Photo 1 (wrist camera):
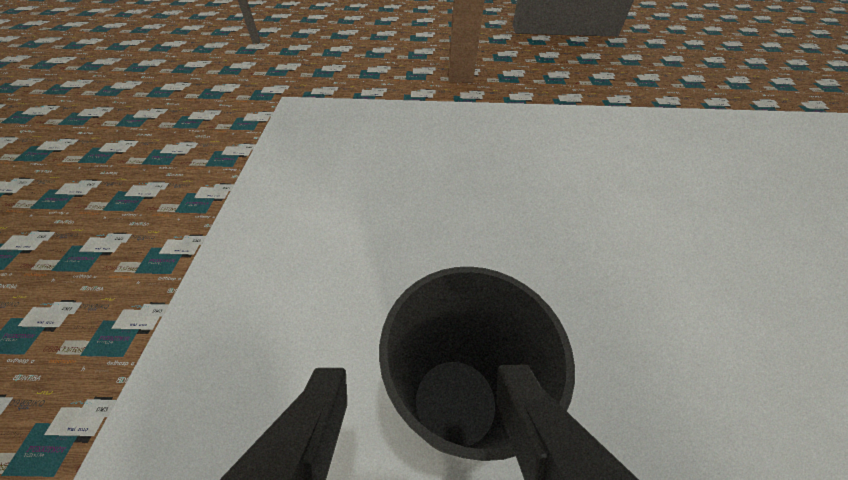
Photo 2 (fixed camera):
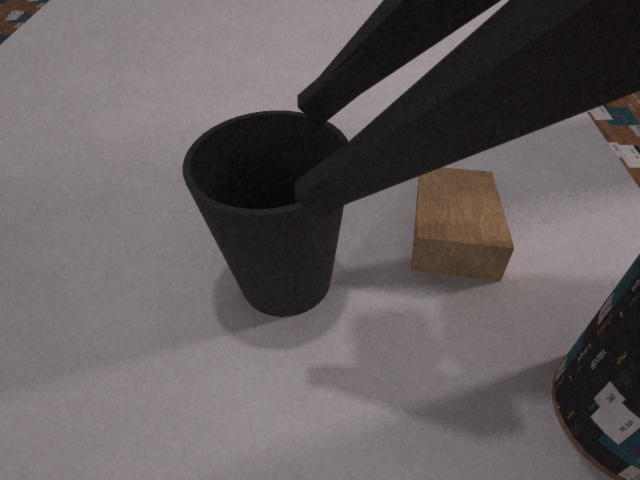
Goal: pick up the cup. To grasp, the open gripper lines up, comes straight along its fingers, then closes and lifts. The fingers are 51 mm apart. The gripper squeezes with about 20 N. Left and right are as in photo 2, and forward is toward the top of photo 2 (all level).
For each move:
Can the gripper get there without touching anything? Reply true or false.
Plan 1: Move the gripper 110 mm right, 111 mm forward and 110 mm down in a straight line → false
